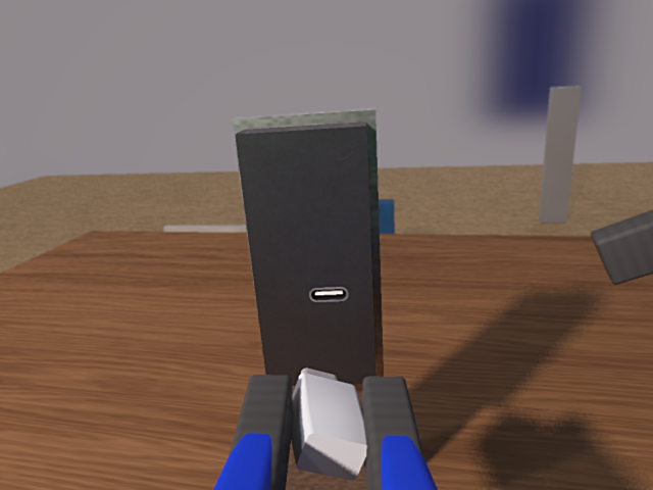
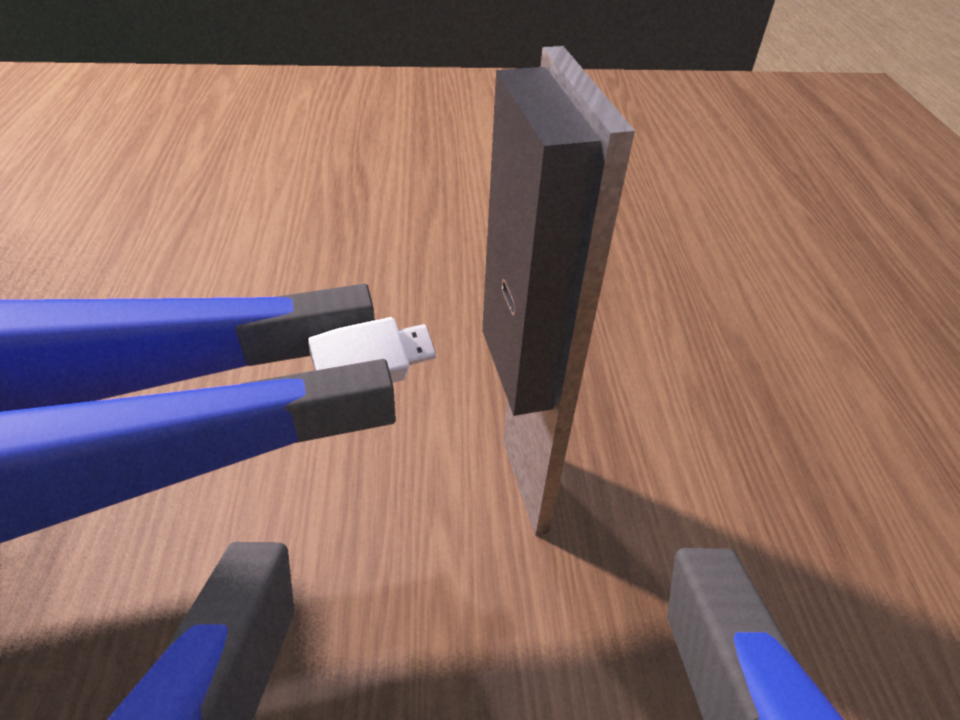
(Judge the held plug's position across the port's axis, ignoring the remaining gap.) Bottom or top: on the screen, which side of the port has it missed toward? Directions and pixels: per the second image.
bottom

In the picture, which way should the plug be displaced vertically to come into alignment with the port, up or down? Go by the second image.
Up

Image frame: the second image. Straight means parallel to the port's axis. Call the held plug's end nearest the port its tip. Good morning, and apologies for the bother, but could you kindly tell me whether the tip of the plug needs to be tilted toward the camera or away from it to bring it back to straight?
Toward

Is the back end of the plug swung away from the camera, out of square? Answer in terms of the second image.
No

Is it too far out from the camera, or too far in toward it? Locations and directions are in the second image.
Too far out from the camera, 9.8 mm.

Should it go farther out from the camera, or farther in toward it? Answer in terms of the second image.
Farther in toward the camera, 9.8 mm.

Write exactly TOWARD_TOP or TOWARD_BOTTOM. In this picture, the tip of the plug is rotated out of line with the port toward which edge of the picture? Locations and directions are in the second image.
TOWARD_TOP
